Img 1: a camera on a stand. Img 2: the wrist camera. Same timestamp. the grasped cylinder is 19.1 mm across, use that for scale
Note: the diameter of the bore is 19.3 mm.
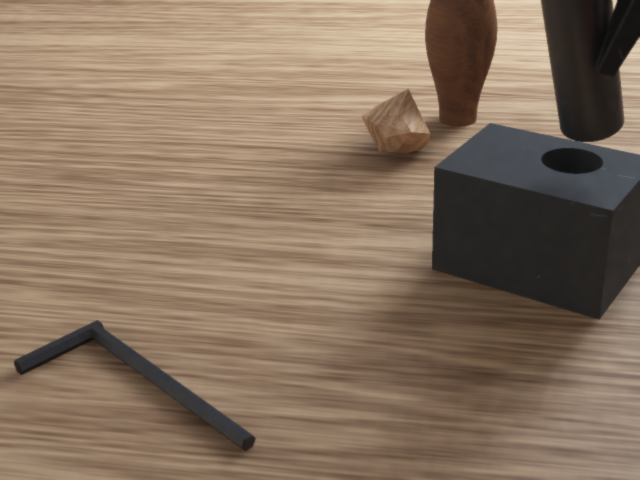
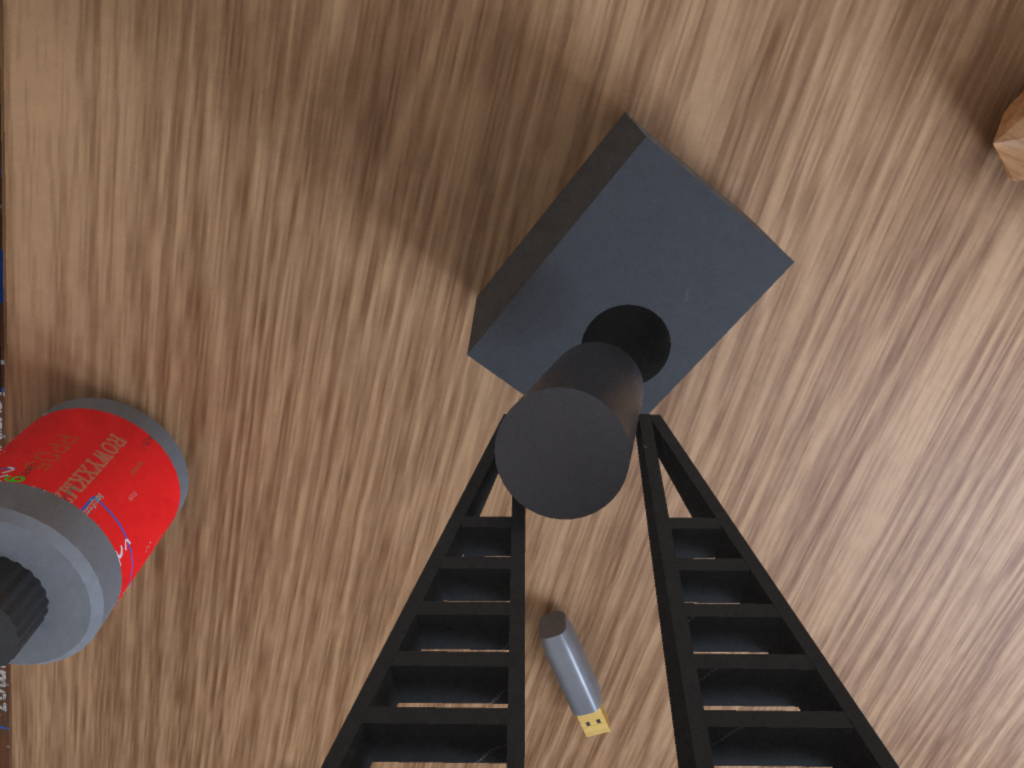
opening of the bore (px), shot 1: [571, 160]
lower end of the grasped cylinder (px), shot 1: [591, 122]
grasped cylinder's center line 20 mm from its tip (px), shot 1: [585, 67]
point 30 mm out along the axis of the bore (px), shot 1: [580, 70]
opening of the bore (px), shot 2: [625, 346]
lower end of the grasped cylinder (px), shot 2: [595, 389]
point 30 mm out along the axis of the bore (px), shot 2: [643, 409]
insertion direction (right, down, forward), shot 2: [0.02, -0.42, 0.91]
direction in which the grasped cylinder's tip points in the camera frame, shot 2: [0.19, -0.17, 0.97]
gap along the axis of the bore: 16 mm
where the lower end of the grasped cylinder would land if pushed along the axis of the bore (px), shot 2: [589, 357]
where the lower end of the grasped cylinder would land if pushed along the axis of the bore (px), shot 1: [586, 170]

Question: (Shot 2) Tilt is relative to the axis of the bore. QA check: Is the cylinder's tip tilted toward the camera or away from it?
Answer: The tip is tilted 17° away from the camera.

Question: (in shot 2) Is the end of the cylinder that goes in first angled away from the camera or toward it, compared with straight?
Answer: away

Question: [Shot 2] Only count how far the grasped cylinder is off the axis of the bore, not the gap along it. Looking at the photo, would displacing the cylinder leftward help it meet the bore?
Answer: No

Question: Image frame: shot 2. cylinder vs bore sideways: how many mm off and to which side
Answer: 8 mm, left

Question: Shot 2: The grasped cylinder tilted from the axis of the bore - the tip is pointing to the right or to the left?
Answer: right

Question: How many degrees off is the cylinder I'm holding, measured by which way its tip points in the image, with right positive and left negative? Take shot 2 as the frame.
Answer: 6°

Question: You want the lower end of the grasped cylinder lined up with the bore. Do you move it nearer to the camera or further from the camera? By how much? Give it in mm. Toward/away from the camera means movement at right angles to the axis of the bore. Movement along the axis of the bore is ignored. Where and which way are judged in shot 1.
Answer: 6 mm further

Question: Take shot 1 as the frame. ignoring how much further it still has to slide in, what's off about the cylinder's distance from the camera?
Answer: it's too close
